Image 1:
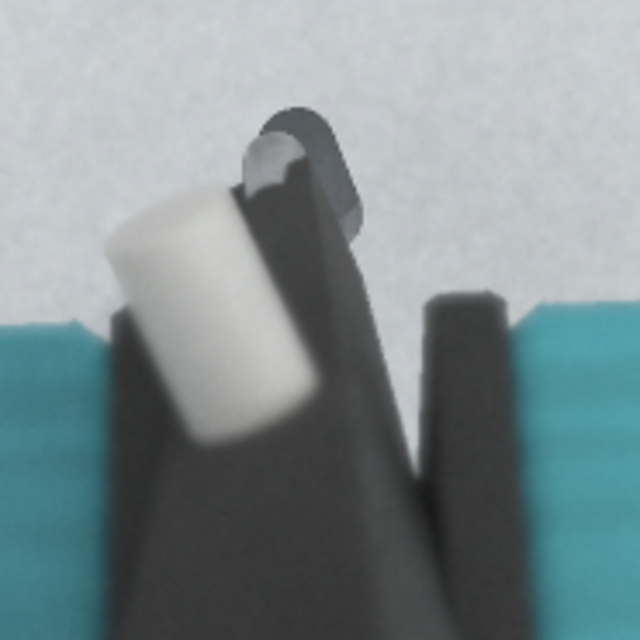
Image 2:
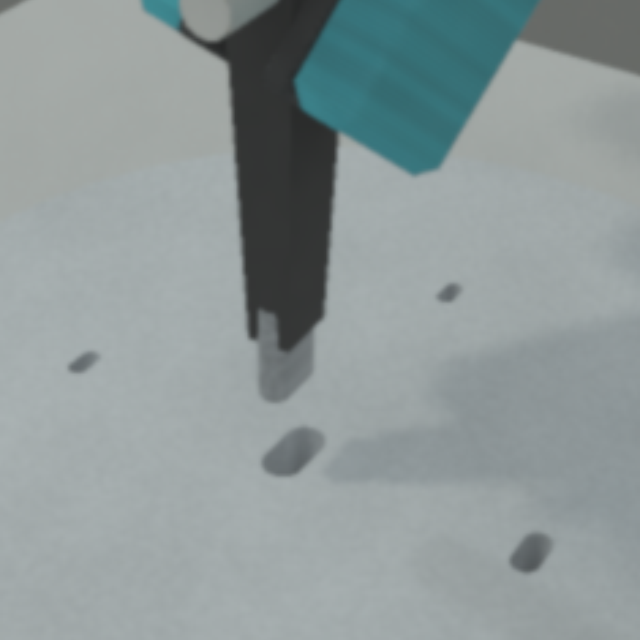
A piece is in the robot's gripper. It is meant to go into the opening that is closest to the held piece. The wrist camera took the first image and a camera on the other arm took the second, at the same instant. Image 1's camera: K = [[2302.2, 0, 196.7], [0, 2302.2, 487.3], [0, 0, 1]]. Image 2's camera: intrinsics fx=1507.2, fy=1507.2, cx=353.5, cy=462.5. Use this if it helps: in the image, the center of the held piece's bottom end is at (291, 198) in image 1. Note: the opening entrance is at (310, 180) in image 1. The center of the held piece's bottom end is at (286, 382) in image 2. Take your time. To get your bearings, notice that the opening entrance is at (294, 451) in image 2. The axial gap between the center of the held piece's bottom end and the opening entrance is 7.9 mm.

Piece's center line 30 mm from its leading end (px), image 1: (310, 503)
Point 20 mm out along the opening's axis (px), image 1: (311, 332)
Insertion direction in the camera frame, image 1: [0.05, -0.38, 0.92]
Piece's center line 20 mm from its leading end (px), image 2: (287, 133)
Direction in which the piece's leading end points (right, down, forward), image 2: [-0.03, 0.77, 0.64]
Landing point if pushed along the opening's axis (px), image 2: (284, 463)
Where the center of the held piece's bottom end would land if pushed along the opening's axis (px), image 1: (293, 148)

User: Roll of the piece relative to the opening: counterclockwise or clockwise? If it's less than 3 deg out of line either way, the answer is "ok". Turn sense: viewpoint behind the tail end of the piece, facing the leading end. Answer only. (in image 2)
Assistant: ok

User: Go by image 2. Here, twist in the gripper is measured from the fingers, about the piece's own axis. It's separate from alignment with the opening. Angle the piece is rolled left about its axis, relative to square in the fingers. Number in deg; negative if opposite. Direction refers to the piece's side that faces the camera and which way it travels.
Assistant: -21.6

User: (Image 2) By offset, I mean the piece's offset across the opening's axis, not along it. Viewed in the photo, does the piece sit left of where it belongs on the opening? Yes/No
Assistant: Yes

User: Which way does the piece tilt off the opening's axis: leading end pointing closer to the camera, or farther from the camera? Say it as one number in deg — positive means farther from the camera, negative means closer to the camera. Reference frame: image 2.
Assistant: -1.3

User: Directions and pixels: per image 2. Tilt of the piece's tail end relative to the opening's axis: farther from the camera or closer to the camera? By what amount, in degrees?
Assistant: Farther, 1.3 deg

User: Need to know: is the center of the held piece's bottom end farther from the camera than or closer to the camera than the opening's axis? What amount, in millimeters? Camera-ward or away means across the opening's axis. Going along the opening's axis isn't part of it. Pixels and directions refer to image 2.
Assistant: Closer, 1 mm

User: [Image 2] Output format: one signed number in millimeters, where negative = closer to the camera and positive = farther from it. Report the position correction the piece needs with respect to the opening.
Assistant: 1
